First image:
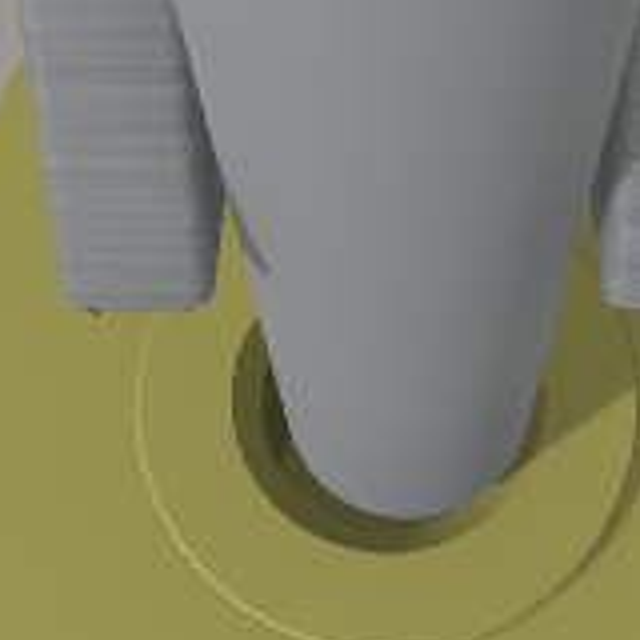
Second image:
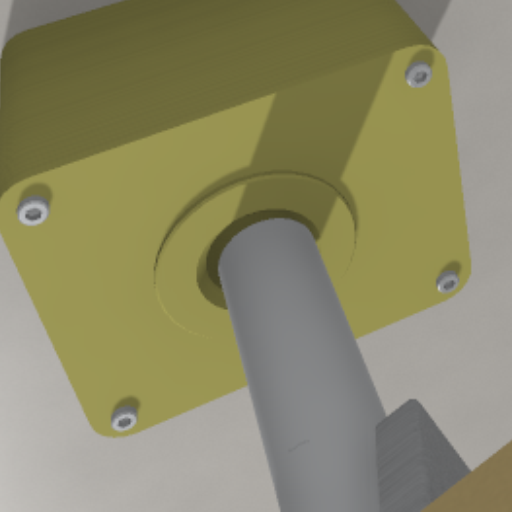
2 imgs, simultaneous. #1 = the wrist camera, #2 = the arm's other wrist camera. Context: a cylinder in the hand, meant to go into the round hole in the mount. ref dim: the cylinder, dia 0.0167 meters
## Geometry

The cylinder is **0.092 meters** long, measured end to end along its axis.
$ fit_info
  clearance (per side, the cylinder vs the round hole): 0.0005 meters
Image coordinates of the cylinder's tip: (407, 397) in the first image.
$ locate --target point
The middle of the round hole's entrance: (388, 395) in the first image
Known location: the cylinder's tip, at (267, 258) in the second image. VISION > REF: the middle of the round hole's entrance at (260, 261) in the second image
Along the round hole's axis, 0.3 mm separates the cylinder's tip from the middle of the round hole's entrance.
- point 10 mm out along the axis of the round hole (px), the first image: (389, 358)
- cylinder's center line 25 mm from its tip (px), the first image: (407, 292)
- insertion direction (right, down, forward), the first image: [-0.02, 0.32, 0.95]
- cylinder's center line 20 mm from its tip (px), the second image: (300, 356)
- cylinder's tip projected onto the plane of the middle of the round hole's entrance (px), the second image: (267, 256)
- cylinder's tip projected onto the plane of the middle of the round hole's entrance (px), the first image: (407, 398)

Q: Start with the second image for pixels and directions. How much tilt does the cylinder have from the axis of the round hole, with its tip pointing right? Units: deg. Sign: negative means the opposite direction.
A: 1

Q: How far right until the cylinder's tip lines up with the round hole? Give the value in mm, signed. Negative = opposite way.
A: -1

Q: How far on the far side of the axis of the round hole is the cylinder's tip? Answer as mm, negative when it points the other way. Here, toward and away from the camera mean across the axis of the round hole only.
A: 0
